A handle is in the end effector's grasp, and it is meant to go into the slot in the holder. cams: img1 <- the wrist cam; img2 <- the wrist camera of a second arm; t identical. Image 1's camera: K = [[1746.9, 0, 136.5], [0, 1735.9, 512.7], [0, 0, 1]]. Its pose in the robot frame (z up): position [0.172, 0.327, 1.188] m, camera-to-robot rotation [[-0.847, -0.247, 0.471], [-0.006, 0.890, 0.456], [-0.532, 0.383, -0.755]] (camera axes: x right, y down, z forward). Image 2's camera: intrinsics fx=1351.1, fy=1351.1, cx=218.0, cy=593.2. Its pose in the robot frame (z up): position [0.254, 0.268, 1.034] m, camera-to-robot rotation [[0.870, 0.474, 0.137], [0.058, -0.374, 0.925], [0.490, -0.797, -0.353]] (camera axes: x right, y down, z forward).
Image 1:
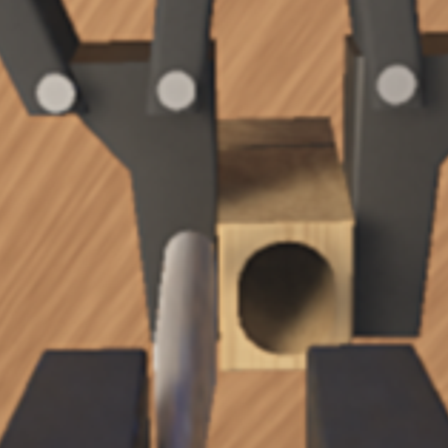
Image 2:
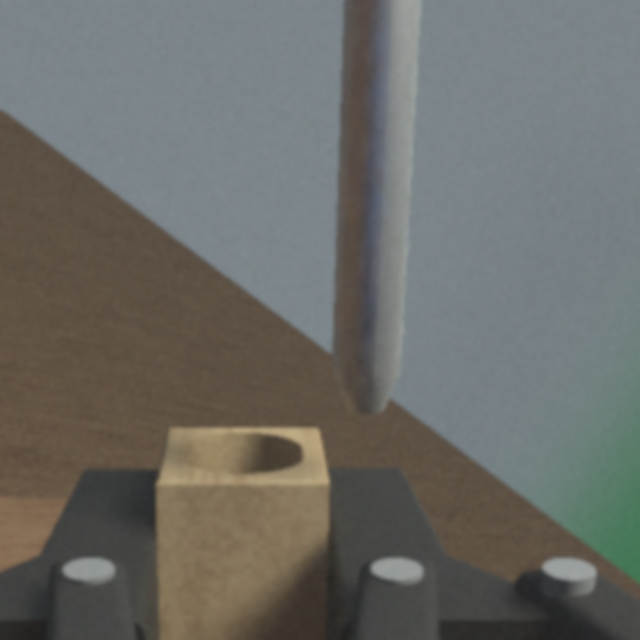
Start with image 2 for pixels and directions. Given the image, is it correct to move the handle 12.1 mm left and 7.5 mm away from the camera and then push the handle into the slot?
Not yet. Tilt the handle's back end 4° away from the camera, pivoting on its leading end. Roll it 6° clockwise, as seen from its back end. Then make that move, and slide it straight in.
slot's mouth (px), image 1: [286, 299]
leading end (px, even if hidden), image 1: [192, 259]
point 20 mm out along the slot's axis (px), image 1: [292, 357]
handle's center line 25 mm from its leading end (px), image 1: [188, 319]
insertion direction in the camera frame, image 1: [0.04, -0.46, 0.89]
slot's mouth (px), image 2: [242, 452]
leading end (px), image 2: [363, 405]
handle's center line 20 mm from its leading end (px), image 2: [373, 194]
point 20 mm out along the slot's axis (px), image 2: [242, 258]
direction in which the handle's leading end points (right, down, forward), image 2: [0.00, 0.90, 0.43]
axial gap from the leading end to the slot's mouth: 7.0 mm
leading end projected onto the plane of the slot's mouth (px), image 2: [361, 474]
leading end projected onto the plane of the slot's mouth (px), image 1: [193, 241]
